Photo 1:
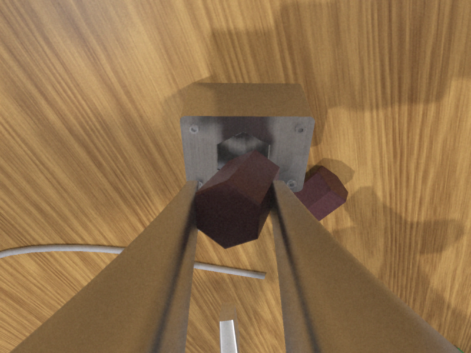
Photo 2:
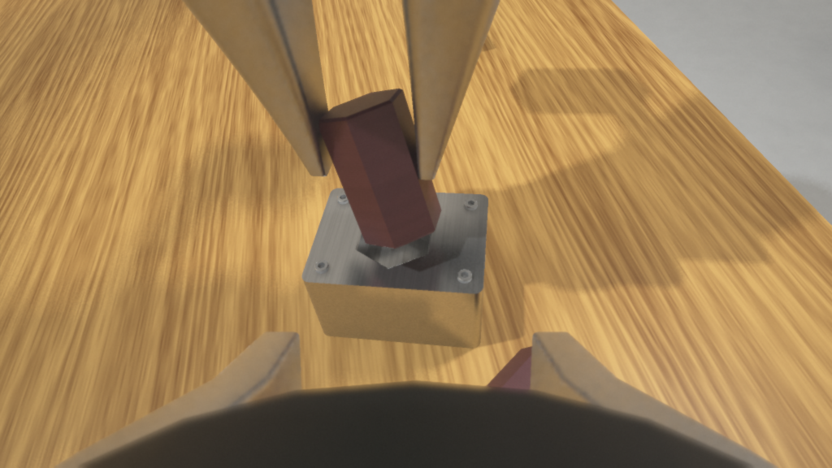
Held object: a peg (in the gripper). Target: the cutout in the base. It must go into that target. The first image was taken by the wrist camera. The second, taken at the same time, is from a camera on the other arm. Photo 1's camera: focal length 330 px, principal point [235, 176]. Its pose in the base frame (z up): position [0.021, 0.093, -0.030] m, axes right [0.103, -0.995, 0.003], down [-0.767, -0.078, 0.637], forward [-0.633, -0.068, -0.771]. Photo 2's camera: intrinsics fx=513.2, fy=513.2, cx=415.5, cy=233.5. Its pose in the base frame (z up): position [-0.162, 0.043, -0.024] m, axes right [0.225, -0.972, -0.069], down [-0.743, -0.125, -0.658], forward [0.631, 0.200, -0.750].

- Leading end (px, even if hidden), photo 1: [253, 177]
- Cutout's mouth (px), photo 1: [242, 157]
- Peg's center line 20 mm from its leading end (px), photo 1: [241, 195]
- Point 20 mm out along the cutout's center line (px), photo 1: [243, 188]
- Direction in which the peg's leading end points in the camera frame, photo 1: [0.28, -0.32, 0.90]
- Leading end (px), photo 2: [404, 228]
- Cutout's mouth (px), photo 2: [394, 235]
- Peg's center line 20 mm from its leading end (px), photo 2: [382, 167]
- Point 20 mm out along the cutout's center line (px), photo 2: [387, 189]
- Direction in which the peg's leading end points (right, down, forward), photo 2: [0.30, 0.85, 0.43]
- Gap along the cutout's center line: 8.2 mm
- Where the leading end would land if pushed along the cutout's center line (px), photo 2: [407, 246]
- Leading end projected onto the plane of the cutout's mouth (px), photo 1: [252, 165]

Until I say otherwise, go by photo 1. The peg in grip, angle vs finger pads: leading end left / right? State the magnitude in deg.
16° right

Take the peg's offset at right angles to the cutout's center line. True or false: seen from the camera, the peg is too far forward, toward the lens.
False

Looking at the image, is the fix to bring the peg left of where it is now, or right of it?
The fix is to bring it left.

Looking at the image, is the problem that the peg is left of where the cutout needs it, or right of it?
It's right of it.

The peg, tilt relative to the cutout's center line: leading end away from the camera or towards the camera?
Away

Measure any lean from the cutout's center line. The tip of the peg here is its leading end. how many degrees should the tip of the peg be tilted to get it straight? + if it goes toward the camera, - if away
+21°
